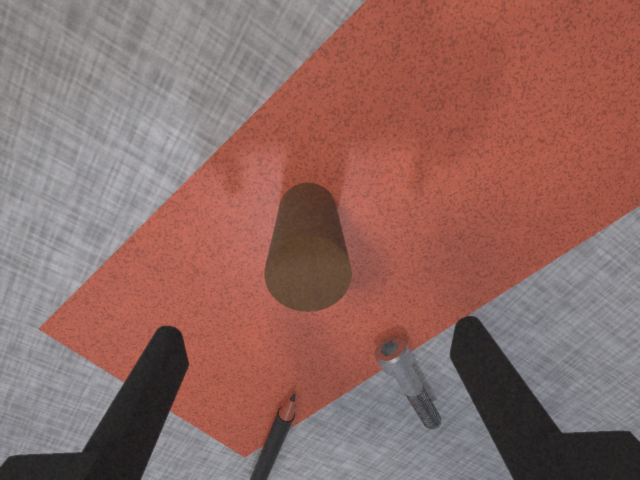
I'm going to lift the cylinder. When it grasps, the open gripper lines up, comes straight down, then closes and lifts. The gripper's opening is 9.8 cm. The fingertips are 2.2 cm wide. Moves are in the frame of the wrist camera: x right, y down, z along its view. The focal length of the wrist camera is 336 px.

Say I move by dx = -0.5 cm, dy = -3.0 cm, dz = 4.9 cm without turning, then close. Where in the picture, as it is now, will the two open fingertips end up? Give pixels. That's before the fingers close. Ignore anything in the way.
(215, 256) and (404, 251)

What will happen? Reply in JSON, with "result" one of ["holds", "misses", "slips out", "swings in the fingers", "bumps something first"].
{"result": "holds"}
